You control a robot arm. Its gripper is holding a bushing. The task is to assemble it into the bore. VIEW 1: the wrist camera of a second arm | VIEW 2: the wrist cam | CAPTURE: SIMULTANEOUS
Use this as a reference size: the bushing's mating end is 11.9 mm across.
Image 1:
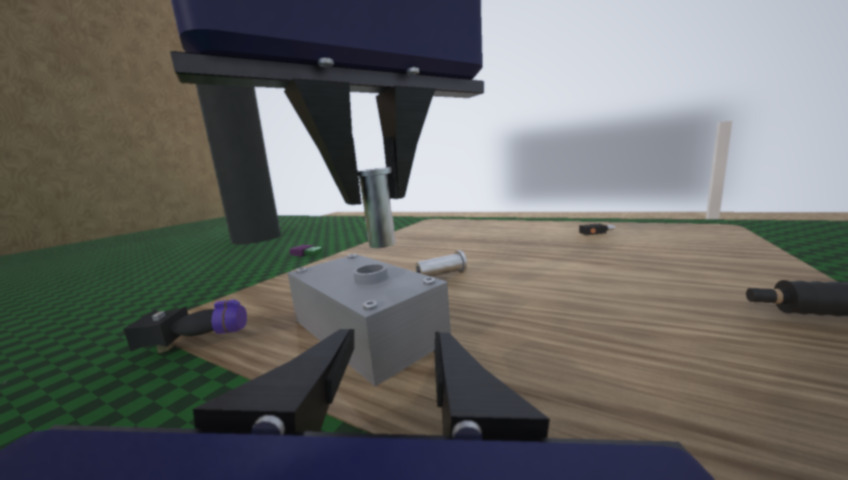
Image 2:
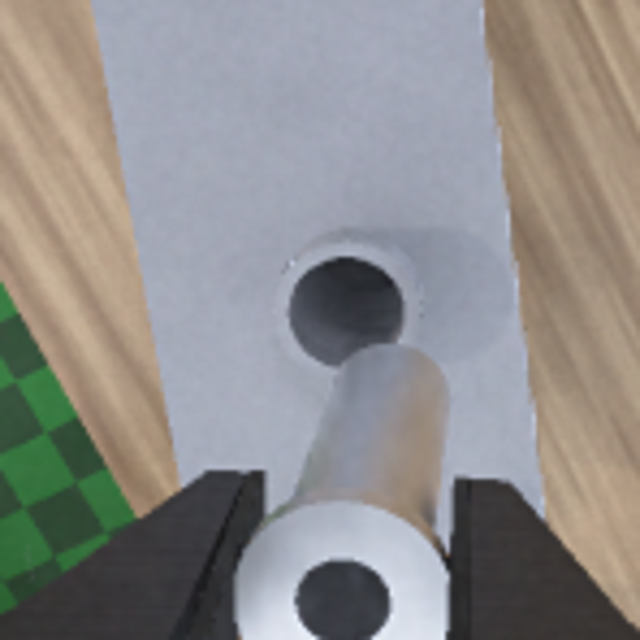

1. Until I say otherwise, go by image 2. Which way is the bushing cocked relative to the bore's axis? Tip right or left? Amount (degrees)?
2° right

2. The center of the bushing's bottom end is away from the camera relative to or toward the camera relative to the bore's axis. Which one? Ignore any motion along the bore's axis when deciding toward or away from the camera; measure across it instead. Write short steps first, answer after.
Image 2: tip at (390, 400), bore at (346, 313)
Image 1: tip at (382, 244), bore at (370, 268)
Let g be the gap along the axis, d the offset away from image 2's camera, and s the offset to the right in image 2
s ≈ 6.3 mm
In image 2 it looks 6.8 mm out along the axis: 0.36 g + 0.93 d - 0.06 s = 6.8
In image 1 it looks 10.1 mm out along the axis: 0.95 g - 0.3 d + 0.05 s = 10.1
Solving: g = 11.3 mm, d = 3.3 mm
Answer: away

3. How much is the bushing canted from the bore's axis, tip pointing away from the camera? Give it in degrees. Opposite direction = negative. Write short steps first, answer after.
If it were straight, the bushing would be seen about 24° from end-on
It's seen about 26° from end-on
Its rear end leans 26 - 24 = 2° away from the camera, so its tip points toward the camera
Answer: -2
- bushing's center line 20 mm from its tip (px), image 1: (376, 200)
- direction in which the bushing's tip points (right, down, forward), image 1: [0.09, 0.96, 0.27]
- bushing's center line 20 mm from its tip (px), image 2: (365, 507)
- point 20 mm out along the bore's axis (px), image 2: (323, 391)
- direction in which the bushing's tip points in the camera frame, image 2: [0.02, -0.21, 0.98]
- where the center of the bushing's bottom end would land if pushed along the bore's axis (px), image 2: (398, 355)
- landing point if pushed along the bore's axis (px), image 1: (385, 268)

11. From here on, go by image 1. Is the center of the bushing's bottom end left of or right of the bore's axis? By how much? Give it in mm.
6.9 mm right

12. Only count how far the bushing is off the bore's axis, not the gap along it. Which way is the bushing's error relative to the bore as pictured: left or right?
Right
